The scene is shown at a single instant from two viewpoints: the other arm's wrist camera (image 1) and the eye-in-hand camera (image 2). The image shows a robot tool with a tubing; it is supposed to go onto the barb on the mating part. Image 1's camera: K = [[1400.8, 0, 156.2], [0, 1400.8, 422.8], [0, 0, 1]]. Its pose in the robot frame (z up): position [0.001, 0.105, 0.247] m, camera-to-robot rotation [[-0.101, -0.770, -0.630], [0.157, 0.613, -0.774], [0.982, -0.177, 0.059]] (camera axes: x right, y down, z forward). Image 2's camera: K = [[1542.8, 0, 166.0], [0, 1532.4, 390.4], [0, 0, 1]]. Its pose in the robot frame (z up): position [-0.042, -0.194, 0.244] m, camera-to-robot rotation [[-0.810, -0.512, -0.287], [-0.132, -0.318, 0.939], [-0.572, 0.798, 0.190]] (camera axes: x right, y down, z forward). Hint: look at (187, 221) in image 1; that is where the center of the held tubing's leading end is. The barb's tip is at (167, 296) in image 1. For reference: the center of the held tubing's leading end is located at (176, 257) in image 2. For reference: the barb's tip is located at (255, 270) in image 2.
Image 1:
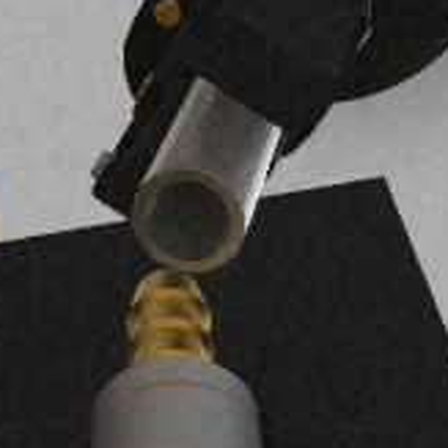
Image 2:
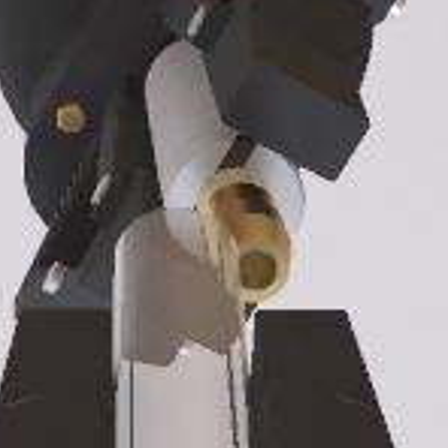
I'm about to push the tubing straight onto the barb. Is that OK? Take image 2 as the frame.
Not yet. Tilt the tubing's tail end 5° right and 13° toward the camera, pivoting on its leading end. Move the tubing 8.1 mm right and 4.4 mm away from the camera. Then slide it straight on.
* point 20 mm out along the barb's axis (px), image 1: (162, 209)
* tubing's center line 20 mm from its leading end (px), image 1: (217, 153)
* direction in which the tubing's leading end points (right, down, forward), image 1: [-0.20, 0.55, -0.81]
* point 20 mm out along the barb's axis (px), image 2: (277, 341)
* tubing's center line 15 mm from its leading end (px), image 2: (179, 340)
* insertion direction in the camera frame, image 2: [-0.05, -0.42, 0.90]
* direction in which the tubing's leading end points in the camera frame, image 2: [-0.02, -0.63, 0.78]
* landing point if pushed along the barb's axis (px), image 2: (175, 251)
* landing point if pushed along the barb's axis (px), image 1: (188, 230)
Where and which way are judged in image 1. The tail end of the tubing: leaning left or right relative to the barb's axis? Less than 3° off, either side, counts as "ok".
right
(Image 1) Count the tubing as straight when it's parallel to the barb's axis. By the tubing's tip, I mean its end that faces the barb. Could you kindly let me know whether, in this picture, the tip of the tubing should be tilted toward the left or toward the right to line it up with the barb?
The tip should be tilted toward the right.
